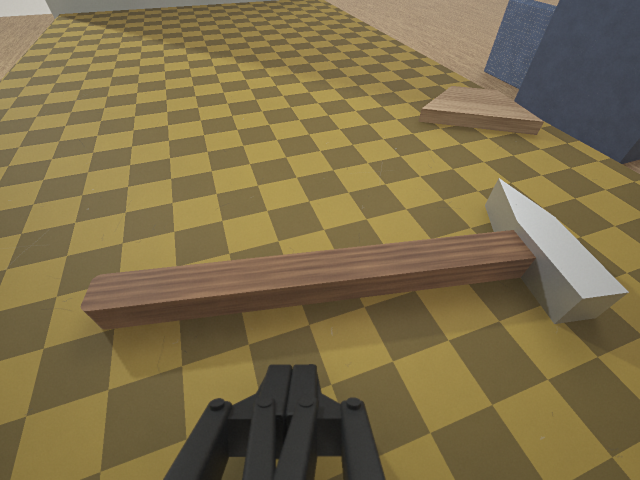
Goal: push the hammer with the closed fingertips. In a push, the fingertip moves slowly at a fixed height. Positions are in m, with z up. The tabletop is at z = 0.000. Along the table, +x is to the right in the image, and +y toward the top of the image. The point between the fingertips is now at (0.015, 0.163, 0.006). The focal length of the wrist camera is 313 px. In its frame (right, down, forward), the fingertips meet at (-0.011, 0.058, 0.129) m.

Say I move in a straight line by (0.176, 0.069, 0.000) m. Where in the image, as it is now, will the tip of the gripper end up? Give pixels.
(613, 255)

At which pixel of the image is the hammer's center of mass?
(512, 255)

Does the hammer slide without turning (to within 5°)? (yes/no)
no

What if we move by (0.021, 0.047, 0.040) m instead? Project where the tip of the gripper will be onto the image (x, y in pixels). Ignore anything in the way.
(342, 232)
